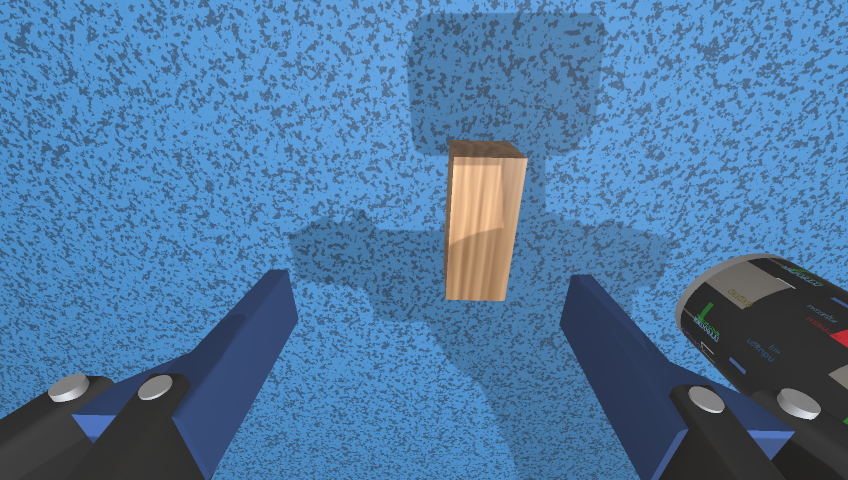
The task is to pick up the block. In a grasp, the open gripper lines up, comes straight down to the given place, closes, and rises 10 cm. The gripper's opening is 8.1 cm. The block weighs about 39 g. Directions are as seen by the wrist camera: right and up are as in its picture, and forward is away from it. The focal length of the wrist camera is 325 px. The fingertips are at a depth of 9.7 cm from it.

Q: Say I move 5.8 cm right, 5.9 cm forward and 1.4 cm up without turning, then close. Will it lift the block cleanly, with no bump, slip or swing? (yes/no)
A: no

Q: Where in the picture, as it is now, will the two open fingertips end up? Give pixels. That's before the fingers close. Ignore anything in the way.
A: (462, 246) and (632, 249)

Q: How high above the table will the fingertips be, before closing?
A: 2.0 cm
